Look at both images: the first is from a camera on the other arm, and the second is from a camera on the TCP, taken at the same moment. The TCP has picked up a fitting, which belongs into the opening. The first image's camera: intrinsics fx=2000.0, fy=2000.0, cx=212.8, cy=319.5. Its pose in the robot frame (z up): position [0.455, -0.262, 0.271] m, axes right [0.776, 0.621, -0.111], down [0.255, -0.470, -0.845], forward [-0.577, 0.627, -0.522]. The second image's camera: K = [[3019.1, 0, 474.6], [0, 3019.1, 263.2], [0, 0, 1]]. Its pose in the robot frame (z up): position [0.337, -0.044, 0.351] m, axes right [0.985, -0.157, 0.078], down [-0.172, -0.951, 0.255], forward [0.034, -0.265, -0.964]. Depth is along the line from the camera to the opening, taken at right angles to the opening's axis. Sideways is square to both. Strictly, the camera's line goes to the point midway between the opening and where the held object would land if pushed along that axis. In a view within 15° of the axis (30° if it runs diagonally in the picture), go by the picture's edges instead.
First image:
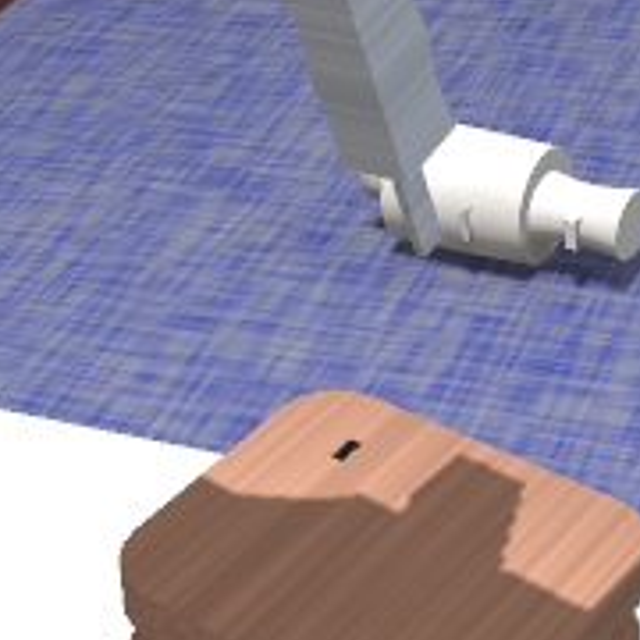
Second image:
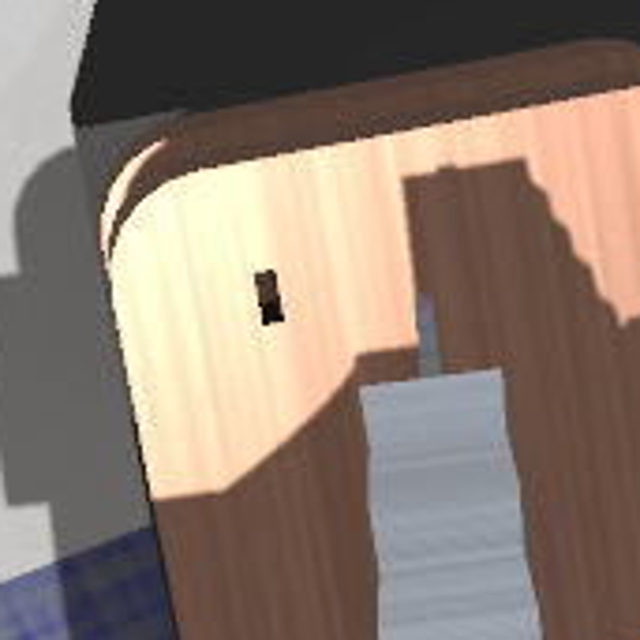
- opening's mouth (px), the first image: (346, 450)
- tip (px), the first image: (429, 245)
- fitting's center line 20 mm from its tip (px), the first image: (385, 109)
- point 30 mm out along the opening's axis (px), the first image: (344, 244)
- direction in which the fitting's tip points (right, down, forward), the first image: [0.30, 0.70, 0.64]
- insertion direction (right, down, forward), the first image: [0.05, 0.82, 0.57]
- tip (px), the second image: (425, 320)
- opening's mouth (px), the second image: (268, 297)
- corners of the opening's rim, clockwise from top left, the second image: (252, 272), (275, 268), (284, 321), (262, 325)
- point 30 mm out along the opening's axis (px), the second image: (311, 409)
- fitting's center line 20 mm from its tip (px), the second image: (444, 490)
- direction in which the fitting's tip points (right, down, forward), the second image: [-0.07, -0.50, 0.86]
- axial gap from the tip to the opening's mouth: 30.5 mm
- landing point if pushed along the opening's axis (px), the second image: (367, 218)
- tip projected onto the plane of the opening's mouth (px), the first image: (425, 455)
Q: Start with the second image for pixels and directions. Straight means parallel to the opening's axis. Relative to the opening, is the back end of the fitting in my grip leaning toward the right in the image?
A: No
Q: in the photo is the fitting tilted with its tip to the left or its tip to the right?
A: right
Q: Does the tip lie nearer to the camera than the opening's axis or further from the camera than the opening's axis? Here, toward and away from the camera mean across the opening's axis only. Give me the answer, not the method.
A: nearer
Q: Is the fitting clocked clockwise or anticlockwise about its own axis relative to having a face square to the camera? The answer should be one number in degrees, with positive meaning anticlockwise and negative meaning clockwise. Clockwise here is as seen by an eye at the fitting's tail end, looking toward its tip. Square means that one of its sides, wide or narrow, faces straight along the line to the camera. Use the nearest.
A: 1
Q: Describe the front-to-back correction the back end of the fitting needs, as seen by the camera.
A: Leaning toward the camera
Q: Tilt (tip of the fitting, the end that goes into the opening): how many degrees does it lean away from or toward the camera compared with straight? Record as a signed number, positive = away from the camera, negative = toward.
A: -13°
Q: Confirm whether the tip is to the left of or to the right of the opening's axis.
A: right
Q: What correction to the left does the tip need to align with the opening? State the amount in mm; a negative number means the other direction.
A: 9.4
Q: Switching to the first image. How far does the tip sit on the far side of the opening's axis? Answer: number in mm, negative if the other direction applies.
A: -1.0
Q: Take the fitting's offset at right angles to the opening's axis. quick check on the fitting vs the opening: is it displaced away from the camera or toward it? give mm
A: toward the camera, 1.0 mm
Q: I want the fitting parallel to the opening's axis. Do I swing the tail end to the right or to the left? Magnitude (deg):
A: 15° right
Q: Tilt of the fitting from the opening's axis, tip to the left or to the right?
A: right
